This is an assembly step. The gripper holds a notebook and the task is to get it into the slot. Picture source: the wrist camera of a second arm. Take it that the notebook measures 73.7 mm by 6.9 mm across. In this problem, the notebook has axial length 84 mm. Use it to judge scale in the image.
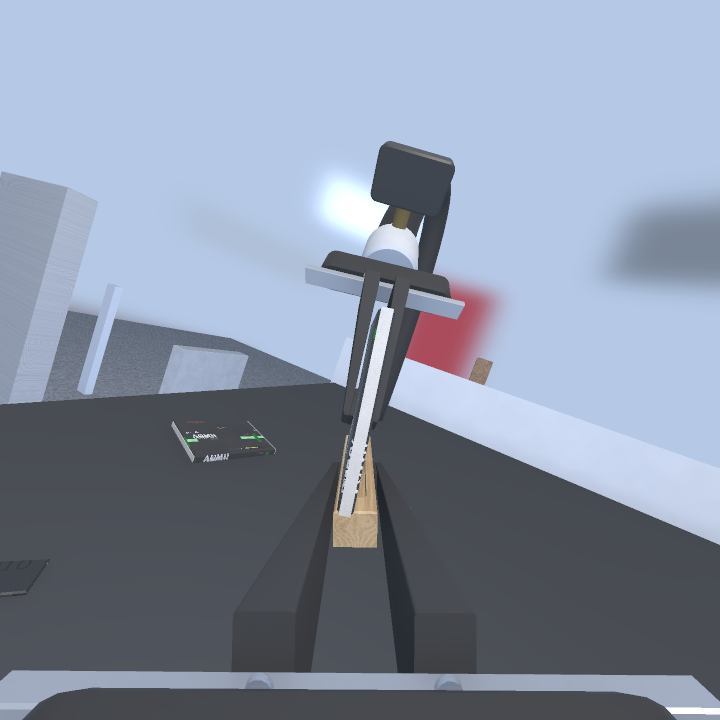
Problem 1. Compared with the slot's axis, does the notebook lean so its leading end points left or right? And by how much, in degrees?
left, 11°
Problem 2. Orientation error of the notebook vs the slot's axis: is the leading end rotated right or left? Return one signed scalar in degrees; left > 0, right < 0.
11
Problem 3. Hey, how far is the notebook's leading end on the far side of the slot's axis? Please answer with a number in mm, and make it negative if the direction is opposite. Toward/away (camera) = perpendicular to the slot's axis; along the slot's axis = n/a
-20.8
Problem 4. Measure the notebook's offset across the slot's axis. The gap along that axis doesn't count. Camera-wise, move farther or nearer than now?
Farther
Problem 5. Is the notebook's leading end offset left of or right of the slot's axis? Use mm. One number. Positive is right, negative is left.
-5.5
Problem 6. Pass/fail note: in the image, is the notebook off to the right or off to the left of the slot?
Off to the left
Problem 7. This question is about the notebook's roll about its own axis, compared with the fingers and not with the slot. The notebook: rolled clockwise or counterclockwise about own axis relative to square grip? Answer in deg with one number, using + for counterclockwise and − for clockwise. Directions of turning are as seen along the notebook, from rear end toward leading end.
0
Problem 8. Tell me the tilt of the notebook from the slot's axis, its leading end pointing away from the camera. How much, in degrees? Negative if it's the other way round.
-1
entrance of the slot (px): (358, 462)
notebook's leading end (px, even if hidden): (348, 472)
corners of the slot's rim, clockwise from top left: (353, 440), (364, 440), (366, 497), (348, 497)
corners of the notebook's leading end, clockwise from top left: (347, 446), (354, 448), (350, 516), (338, 514)
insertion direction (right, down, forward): [-0.01, 1.00, 0.06]
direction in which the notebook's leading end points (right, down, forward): [-0.20, 0.98, 0.05]
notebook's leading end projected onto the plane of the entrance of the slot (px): (348, 479)
